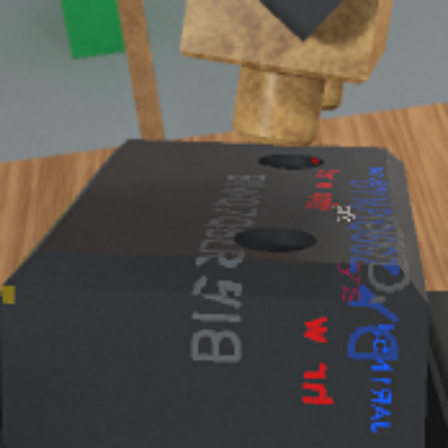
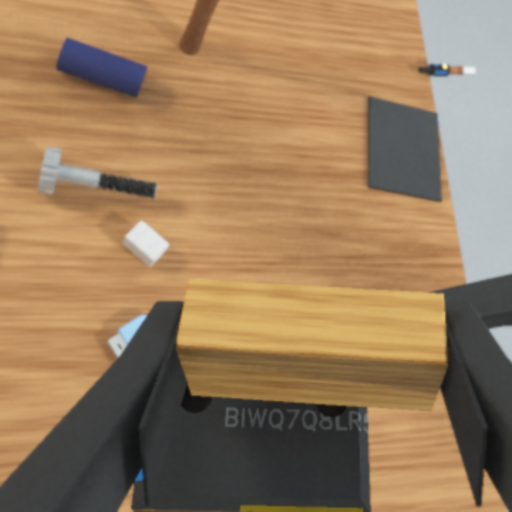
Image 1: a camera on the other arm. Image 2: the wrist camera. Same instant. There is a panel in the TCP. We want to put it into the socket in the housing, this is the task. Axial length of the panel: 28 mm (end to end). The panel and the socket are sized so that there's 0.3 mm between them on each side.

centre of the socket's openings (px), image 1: (283, 196)
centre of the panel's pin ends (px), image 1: (292, 120)
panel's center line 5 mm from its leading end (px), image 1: (300, 66)
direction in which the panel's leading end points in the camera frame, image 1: [-0.14, 0.99, 0.05]
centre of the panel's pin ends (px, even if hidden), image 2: (312, 382)
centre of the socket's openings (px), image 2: (263, 397)
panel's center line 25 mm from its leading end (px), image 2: (312, 327)
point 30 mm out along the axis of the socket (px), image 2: (268, 356)
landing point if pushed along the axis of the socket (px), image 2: (309, 394)
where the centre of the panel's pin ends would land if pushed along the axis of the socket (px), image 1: (290, 224)

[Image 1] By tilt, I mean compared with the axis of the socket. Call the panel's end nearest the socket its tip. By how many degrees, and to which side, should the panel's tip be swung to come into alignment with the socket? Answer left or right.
7 degrees, right

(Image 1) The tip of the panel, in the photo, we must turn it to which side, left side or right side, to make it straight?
right

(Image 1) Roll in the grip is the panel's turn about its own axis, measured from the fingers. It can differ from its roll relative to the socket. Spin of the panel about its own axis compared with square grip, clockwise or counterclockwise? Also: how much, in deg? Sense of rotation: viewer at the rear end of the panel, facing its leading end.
clockwise, 4 deg

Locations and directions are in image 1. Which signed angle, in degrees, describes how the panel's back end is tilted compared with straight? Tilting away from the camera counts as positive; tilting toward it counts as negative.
+5°

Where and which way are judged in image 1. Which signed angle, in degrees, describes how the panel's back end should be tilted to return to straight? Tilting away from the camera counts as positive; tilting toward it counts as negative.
-5°

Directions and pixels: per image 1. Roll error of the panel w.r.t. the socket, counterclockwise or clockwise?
clockwise

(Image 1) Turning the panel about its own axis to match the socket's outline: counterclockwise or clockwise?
counterclockwise

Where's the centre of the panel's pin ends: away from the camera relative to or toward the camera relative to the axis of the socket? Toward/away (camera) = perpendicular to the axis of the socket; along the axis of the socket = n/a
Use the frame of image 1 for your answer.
toward

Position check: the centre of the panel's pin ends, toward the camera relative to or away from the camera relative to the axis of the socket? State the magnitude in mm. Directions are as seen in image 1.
toward, 9.9 mm
